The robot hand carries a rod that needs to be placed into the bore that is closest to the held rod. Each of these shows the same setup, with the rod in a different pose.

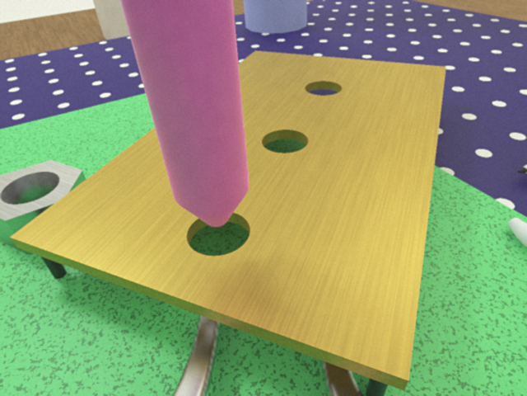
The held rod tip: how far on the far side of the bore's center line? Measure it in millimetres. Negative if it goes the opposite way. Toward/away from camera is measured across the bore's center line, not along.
-9.6
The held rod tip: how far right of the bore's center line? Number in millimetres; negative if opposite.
0.3
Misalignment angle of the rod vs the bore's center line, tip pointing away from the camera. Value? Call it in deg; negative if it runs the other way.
2
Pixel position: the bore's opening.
(218, 232)
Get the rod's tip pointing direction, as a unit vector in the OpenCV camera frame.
[0.04, 0.75, 0.65]
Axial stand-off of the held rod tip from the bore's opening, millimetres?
14.4 mm

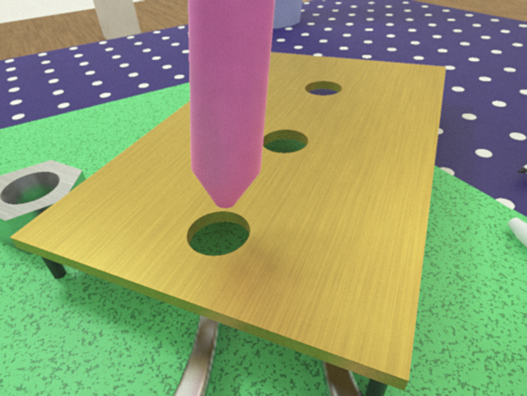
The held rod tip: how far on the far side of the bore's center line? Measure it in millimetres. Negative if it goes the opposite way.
-0.8
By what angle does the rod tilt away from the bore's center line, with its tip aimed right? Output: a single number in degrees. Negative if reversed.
-9
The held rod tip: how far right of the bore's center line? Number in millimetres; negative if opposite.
3.7
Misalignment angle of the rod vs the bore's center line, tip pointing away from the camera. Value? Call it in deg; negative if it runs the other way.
-8
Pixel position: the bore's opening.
(218, 232)
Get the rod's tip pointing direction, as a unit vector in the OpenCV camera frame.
[-0.08, 0.87, 0.49]
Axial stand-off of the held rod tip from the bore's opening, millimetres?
13.1 mm

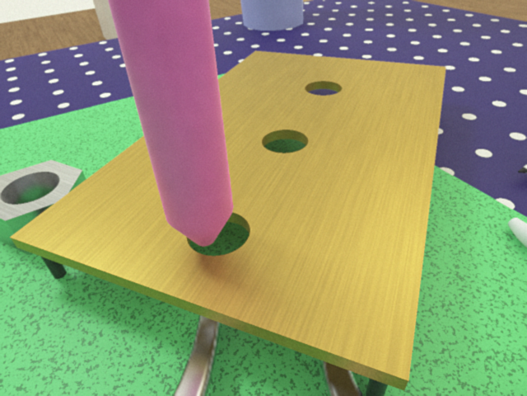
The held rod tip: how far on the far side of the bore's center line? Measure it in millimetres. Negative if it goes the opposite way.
-3.3
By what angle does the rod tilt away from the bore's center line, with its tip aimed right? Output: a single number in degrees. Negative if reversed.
-1
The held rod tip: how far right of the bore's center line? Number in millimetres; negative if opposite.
-4.9
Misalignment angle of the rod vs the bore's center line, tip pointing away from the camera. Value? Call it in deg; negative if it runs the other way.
-2
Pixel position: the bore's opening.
(218, 232)
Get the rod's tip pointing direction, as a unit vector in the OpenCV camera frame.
[0.05, 0.80, 0.60]
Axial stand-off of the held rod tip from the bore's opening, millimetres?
1.0 mm

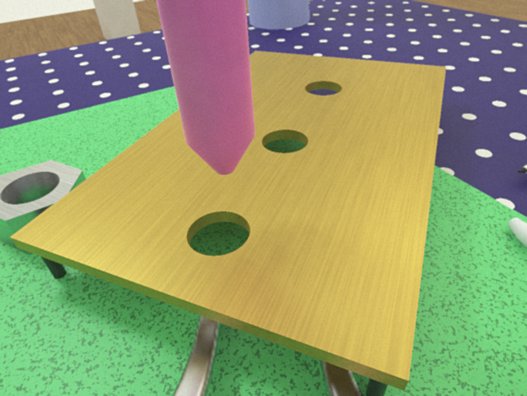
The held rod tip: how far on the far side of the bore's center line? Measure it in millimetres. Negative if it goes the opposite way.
7.1
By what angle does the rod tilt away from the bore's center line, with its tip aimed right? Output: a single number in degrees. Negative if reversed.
0
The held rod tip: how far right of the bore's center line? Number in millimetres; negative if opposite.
5.6
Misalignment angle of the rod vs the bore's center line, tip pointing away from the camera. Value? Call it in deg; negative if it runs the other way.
0
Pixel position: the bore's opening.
(218, 232)
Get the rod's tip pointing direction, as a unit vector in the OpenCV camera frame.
[0.05, 0.78, 0.63]
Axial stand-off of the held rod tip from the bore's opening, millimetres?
21.0 mm

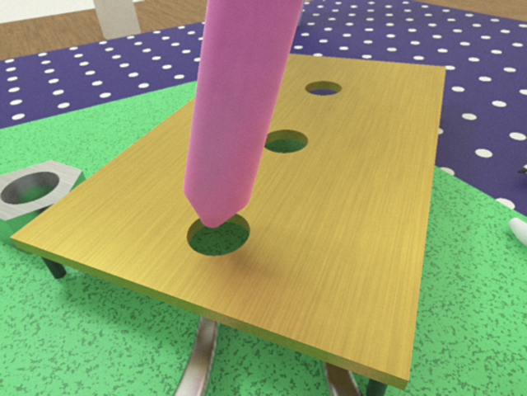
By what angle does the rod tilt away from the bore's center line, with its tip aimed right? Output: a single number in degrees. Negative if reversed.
-16
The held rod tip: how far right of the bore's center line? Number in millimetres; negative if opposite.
-1.8
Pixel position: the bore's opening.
(218, 232)
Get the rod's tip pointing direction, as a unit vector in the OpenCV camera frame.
[-0.23, 0.78, 0.58]
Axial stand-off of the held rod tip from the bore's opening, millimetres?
5.6 mm

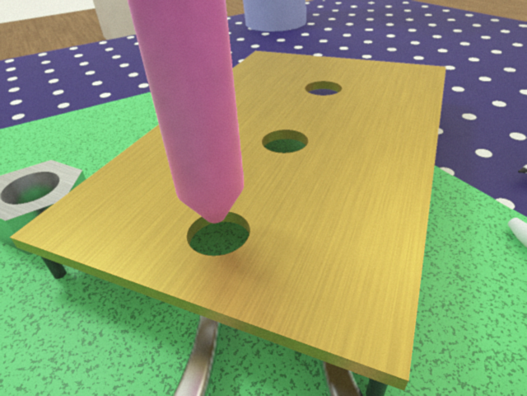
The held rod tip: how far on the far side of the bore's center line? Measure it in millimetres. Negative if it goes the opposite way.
0.0
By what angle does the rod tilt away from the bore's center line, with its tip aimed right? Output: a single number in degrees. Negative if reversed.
0
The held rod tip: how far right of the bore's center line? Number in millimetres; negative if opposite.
0.0
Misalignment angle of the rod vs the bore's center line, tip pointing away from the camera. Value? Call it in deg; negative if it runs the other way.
0
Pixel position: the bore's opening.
(218, 232)
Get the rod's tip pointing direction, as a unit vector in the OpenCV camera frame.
[0.05, 0.78, 0.63]
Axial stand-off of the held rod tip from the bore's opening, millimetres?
7.3 mm

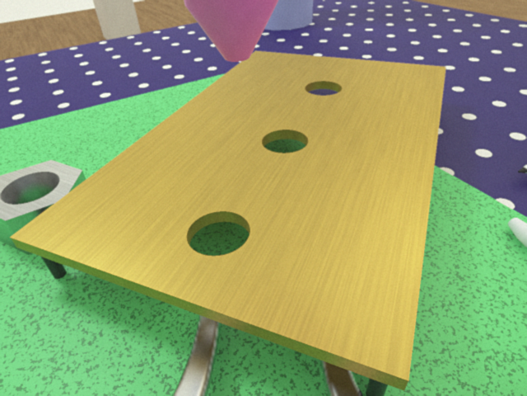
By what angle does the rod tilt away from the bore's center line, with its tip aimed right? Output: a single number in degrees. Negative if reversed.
0
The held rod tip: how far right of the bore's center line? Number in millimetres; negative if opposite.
12.3
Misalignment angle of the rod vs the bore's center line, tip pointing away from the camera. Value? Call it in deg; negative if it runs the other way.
2
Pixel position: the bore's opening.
(218, 232)
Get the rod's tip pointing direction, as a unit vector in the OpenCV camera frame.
[0.04, 0.75, 0.66]
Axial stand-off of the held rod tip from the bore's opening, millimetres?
59.4 mm

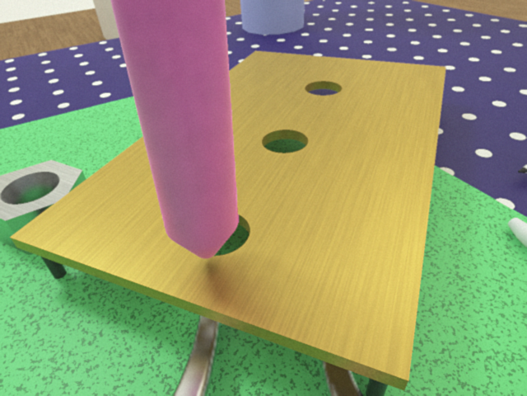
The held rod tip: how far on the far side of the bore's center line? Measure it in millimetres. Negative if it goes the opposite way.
-11.7
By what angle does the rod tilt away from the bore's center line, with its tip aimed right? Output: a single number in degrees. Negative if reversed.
-3
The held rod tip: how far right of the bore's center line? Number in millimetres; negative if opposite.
-5.1
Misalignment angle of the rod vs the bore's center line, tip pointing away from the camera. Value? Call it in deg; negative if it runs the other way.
1
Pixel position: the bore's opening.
(218, 232)
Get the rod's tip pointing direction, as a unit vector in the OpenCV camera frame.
[0.00, 0.78, 0.63]
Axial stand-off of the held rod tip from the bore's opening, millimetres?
4.0 mm
